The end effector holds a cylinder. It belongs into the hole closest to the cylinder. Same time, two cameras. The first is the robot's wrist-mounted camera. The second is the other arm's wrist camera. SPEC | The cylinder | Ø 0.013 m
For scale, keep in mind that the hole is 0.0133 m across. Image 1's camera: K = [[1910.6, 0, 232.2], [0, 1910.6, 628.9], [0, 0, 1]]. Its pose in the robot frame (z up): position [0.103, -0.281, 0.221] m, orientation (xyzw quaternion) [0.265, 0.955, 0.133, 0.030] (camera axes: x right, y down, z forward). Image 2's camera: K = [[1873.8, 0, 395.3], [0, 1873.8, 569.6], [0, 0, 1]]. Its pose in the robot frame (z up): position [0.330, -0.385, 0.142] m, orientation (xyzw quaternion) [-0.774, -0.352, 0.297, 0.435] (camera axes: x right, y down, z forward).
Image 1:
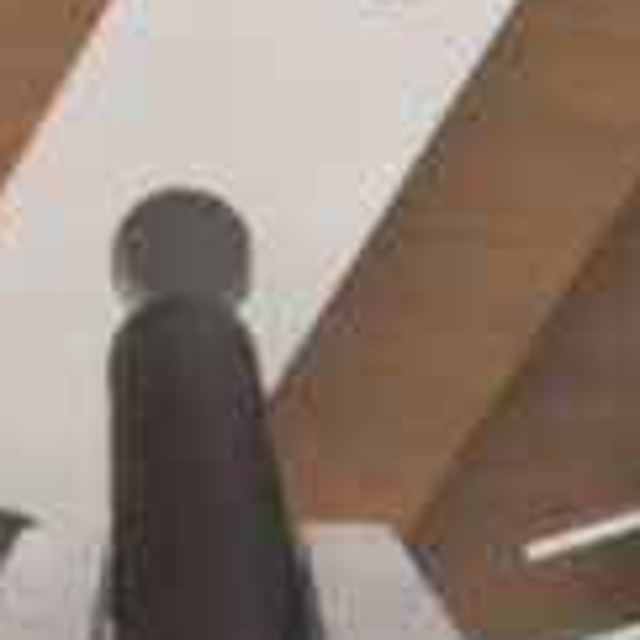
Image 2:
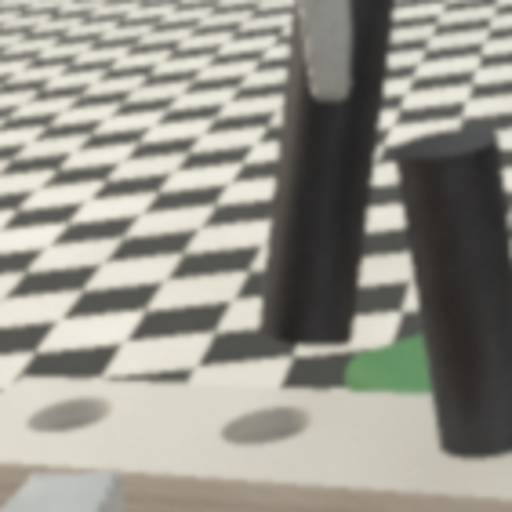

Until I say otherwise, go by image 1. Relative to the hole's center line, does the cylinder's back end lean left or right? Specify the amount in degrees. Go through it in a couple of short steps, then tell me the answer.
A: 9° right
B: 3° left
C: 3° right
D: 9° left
Leading end at (182, 365)
30 mm back along its center line: (200, 538)
If it were straight, that would be at (177, 423)
The difference has a component of 22.2 px right
At about 14.01 px/mm, that's 22.2 / 14.01 = 1.6 mm
Its back end leans asin(1.6 / 30) = 3° that way, so its leading end points left
So: C

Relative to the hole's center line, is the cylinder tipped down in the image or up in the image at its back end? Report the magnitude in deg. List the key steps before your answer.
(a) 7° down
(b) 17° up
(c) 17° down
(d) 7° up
Leading end at (182, 365)
30 mm back along its center line: (200, 538)
If it were straight, that would be at (177, 423)
The difference has a component of 118.9 px down in the image
At about 13.78 px/mm, that's 118.9 / 13.78 = 8.6 mm
Its back end leans asin(8.6 / 30) = 17° that way, so its leading end points up in the image
So: c

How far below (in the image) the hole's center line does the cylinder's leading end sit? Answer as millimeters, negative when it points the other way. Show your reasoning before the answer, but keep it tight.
Leading end at (182, 365), hole at (182, 261)
Gap along the axis ≈ 12.3 mm
Pushed straight in, it lands at (184, 346)
Its miss has a component of 85.6 px down in the image
Scale that way ≈ 11.06 px/mm
Offset = 85.6 / 11.06 = 7.7 mm
So: 7.7
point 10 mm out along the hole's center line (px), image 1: (181, 271)
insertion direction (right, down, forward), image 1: [-0.01, -0.27, 0.96]
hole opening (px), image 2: (266, 425)
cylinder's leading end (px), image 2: (305, 333)
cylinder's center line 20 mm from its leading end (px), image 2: (322, 188)
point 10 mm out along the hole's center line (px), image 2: (253, 359)
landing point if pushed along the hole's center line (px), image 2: (320, 415)
